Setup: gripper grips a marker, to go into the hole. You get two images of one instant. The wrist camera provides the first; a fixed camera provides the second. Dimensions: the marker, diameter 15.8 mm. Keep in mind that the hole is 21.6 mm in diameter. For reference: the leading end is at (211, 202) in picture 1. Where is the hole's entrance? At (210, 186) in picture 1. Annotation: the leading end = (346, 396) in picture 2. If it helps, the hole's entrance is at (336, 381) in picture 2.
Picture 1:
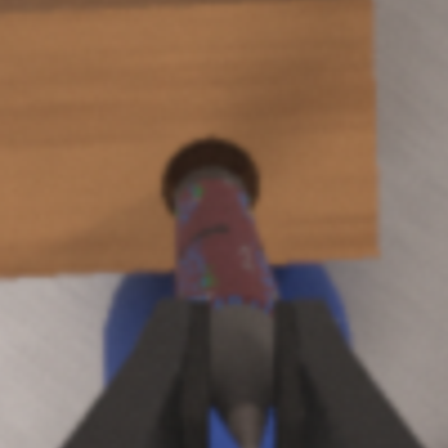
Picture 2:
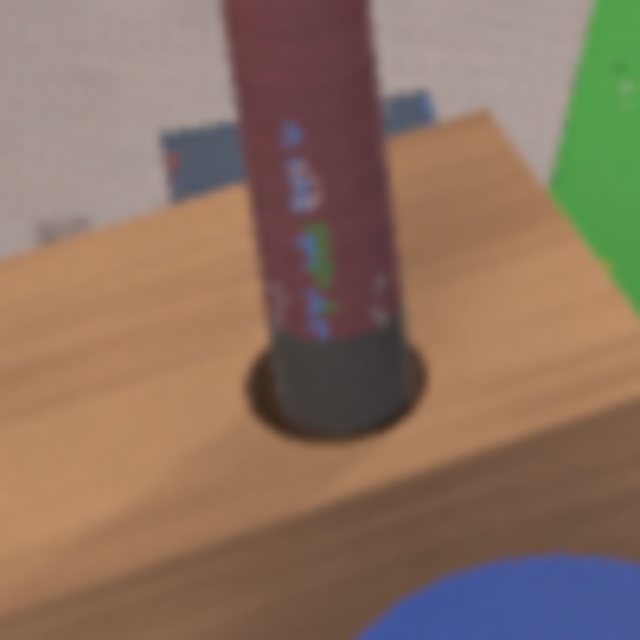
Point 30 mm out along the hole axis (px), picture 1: (213, 224)
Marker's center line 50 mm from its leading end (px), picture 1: (219, 256)
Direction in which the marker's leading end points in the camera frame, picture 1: [-0.07, -0.11, 0.99]
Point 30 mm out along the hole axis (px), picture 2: (312, 180)
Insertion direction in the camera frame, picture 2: [0.03, 0.69, 0.72]
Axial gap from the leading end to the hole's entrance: 0.7 mm
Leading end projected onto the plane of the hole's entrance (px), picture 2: (346, 400)
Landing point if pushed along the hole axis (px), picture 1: (211, 202)
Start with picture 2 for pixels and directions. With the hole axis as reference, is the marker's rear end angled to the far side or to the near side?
Far side
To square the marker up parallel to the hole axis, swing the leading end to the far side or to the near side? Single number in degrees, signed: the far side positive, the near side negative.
4
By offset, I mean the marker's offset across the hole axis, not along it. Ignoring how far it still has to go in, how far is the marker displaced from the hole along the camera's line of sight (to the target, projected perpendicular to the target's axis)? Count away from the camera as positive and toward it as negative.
-3.5 mm
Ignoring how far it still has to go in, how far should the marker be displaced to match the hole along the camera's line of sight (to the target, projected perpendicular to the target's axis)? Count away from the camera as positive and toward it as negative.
+3.5 mm
